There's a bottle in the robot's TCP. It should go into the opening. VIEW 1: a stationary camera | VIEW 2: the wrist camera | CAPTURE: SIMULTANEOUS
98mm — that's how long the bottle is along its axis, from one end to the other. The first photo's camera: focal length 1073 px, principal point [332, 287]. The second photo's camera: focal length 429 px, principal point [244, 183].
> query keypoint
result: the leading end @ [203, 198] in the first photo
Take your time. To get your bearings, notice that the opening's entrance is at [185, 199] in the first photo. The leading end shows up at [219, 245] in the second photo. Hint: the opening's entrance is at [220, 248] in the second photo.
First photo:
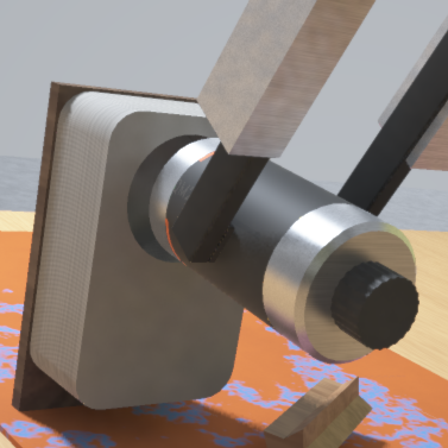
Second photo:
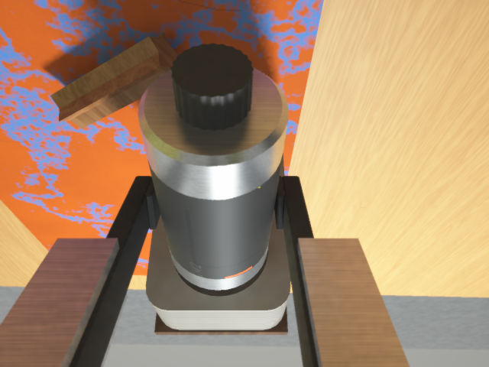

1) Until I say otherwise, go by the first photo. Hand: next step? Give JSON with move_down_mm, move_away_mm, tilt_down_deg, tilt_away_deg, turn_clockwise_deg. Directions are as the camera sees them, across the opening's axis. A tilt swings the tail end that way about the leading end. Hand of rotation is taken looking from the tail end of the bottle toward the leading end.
{"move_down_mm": 2.9, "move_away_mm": 1.1, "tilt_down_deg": -5, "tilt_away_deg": 0, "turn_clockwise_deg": 0}
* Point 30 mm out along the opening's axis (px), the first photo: [235, 222]
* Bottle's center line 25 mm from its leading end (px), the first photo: [243, 223]
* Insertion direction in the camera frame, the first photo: [-0.63, -0.30, 0.71]
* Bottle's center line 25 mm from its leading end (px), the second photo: [218, 216]
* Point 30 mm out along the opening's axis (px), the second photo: [216, 220]
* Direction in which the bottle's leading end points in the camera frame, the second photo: [-0.03, 0.59, 0.81]
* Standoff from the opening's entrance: 11 mm
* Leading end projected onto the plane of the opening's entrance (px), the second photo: [220, 254]
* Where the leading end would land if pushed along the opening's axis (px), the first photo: [186, 191]
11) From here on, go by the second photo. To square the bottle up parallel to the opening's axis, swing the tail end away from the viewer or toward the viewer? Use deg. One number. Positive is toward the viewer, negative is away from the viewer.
4
